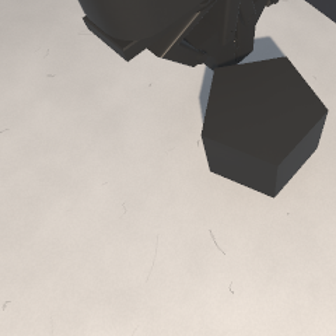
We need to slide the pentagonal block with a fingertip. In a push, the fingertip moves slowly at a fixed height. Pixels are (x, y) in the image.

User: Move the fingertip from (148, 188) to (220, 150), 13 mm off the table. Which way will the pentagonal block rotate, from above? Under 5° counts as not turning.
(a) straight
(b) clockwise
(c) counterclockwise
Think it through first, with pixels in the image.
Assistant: In the image, it goes mostly right.
The center of mass is at (261, 125). Projected to the push's height, it's at (261, 130).
The push's line passes through the center of mass.
Pushing right, through the center of mass, slides it with almost no turn.
Answer: a
